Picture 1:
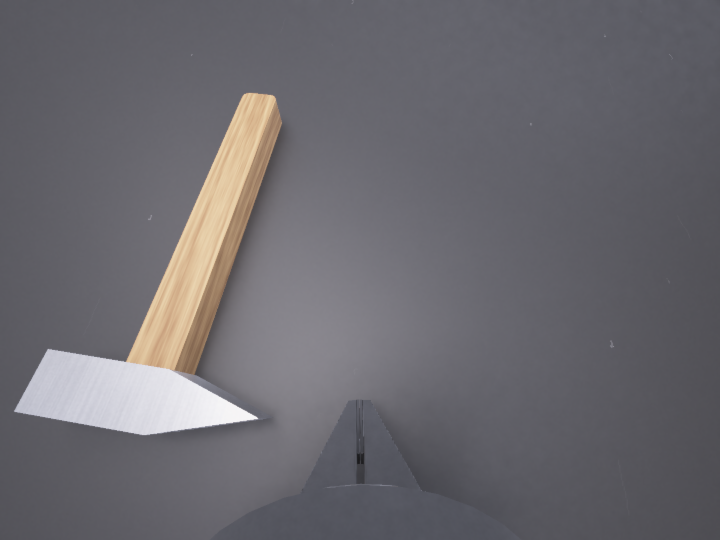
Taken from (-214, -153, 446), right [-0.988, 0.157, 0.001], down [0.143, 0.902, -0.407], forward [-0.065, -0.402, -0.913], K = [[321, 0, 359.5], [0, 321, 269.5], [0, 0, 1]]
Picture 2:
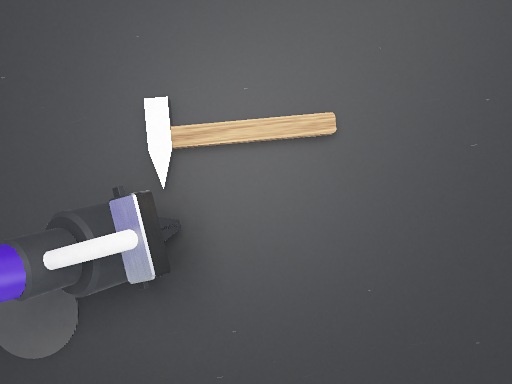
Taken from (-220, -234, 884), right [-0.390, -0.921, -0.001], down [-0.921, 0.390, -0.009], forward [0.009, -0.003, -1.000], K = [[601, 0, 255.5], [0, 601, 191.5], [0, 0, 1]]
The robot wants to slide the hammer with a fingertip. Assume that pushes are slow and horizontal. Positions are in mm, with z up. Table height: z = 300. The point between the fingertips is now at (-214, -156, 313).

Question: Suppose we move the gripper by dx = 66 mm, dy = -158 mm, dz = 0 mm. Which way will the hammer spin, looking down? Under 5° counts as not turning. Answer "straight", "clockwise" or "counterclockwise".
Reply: counterclockwise

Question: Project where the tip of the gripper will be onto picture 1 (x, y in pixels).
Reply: (200, 125)

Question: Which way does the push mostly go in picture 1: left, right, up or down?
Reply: up

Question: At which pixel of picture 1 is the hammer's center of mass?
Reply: (150, 371)

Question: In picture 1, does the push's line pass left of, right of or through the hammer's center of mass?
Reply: Right of it
